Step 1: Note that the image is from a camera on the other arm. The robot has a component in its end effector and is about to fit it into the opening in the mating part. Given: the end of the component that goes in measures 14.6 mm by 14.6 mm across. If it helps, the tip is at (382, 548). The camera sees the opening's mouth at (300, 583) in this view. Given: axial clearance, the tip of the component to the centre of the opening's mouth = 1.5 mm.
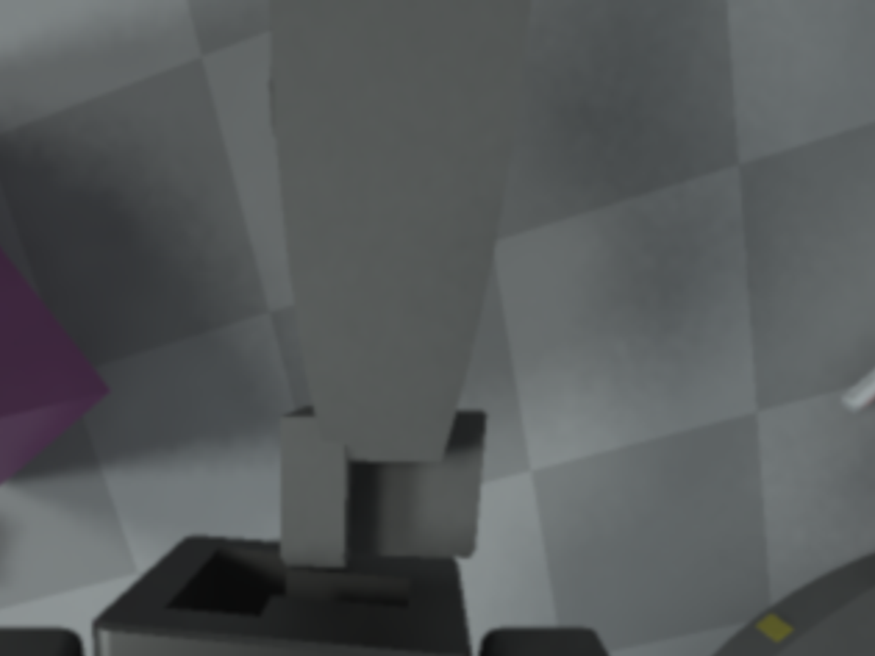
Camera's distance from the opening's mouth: 6.3 cm
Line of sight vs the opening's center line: 73°
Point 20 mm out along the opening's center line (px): (313, 297)
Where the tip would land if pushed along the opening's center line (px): (381, 566)
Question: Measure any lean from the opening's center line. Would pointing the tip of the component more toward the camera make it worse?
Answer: Yes
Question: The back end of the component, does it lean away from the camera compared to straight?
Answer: Yes
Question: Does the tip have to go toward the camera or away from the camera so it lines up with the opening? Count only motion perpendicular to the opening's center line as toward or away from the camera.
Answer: Toward
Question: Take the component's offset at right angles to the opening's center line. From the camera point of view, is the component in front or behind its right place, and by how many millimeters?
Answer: Behind, 6.2 mm
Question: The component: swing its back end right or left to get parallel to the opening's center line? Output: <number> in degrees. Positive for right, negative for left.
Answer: +2
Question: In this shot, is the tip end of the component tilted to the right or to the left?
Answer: It's tilted to the right.
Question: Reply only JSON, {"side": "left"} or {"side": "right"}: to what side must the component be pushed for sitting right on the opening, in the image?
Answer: {"side": "left"}
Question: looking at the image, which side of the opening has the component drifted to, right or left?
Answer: right
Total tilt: 3°
